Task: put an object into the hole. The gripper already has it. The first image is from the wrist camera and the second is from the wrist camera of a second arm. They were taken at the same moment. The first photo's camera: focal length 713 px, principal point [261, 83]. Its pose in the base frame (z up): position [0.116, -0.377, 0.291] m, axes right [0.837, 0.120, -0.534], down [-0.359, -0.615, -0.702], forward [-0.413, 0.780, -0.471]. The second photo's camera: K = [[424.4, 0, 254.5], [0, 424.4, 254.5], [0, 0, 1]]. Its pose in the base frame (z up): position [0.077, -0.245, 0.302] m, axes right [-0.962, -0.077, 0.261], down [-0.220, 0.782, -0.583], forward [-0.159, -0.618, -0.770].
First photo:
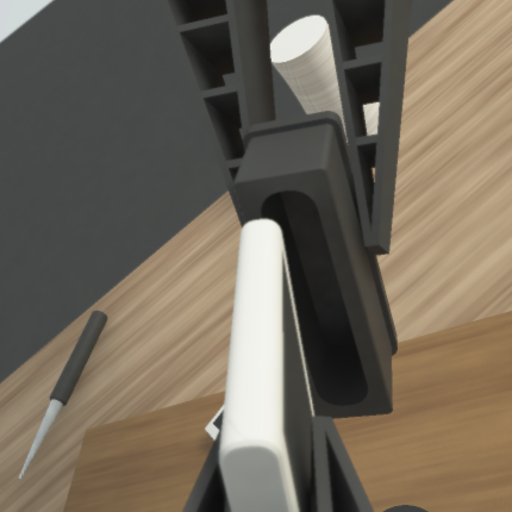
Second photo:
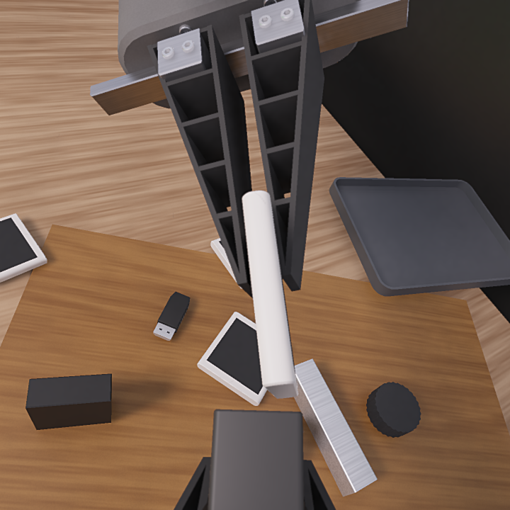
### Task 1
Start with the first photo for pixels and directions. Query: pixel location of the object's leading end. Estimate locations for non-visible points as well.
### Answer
[279, 328]

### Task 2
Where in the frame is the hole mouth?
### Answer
[316, 304]

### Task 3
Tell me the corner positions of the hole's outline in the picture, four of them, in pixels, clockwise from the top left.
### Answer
[255, 196], [311, 187], [372, 402], [321, 407]

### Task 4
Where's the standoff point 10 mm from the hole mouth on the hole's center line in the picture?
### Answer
[312, 337]

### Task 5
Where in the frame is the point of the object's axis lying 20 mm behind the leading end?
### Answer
[279, 401]

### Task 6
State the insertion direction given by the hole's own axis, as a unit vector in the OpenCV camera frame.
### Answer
[0.15, -0.37, 0.92]

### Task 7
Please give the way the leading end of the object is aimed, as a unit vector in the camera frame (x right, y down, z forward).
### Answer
[0.02, -0.34, 0.94]

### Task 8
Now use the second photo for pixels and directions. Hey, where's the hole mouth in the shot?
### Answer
[258, 415]

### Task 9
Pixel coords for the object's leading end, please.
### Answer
[283, 392]

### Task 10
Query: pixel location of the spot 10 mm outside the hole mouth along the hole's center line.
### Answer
[259, 379]

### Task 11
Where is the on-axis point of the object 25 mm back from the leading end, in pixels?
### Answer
[273, 311]

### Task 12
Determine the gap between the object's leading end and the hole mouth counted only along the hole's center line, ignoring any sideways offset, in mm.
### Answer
6.5 mm

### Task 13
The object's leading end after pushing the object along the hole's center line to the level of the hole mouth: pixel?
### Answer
[283, 415]

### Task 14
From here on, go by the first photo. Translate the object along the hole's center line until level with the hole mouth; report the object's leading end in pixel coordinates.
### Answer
[283, 307]

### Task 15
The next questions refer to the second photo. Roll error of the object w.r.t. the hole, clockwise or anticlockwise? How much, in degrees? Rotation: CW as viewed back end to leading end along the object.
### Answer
Clockwise, 6 degrees

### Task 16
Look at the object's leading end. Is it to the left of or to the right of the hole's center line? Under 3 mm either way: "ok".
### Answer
Right

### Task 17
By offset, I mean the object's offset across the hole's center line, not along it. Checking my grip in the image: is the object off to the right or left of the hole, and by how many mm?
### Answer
Right, 7.5 mm

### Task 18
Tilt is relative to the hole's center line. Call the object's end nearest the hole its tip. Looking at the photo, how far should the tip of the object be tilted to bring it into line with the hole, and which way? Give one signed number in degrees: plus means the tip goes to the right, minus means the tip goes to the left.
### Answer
-8°

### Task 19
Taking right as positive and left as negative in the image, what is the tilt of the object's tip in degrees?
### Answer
8°

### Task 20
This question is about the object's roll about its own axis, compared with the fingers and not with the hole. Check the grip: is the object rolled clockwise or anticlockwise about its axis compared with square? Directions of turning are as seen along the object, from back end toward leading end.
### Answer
Anticlockwise
